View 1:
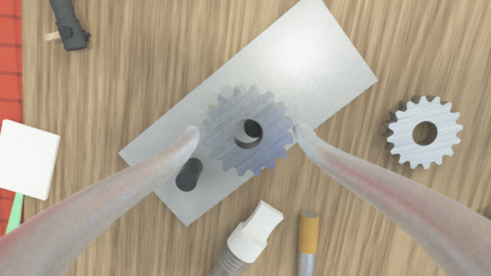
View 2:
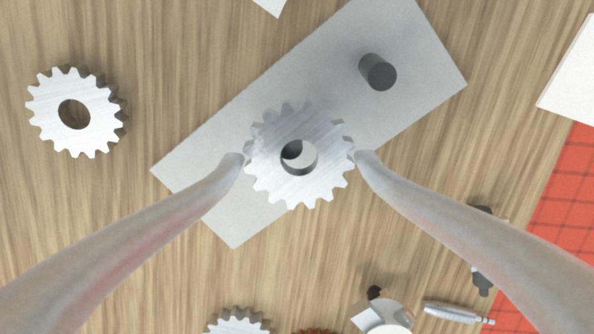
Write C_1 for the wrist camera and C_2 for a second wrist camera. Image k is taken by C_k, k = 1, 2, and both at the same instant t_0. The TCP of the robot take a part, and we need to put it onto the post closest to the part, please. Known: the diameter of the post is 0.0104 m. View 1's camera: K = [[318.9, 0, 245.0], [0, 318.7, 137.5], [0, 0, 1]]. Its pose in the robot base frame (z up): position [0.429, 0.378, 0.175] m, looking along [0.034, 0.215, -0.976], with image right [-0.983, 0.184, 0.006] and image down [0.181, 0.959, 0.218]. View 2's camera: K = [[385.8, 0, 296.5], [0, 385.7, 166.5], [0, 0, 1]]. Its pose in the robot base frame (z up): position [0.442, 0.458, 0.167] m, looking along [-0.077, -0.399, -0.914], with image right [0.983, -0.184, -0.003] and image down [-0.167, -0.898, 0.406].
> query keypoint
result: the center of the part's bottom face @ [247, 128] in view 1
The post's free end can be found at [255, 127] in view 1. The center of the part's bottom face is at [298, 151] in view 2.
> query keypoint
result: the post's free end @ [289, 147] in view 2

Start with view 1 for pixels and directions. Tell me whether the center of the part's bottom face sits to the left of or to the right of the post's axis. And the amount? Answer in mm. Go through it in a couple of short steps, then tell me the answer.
Leading end at [247, 128], post at [255, 127]
Gap along the axis ≈ 4.1 mm
Pushed straight on, it lands at [247, 127]
Its miss has a component of 7.9 px to the left
Scale that way ≈ 2.13 px/mm
Offset = 7.9 / 2.13 = 3.7 mm
So: Left, 3.7 mm

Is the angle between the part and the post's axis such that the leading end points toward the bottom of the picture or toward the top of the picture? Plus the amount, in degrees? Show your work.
Leading end at [247, 128]
10 mm back along its center line: [247, 135]
If it were straight, that would be at [247, 133]
The difference has a component of 2.3 px toward the bottom of the picture
At about 2.3 px/mm, that's 2.3 / 2.3 = 1.0 mm
Its tail end leans asin(1.0 / 10) = 6° that way, so its leading end points toward the top of the picture
So: Up, 6 degrees

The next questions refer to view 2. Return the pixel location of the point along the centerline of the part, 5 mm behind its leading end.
[298, 155]

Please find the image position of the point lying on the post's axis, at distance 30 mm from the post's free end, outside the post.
[287, 181]

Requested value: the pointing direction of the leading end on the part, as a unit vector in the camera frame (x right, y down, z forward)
[0.00, -0.31, 0.95]

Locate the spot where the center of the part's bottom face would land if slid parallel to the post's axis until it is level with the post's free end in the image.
[298, 147]

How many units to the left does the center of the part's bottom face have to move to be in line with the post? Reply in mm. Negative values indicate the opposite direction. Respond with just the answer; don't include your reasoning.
3.7

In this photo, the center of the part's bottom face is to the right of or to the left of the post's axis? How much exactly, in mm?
Right, 3.7 mm
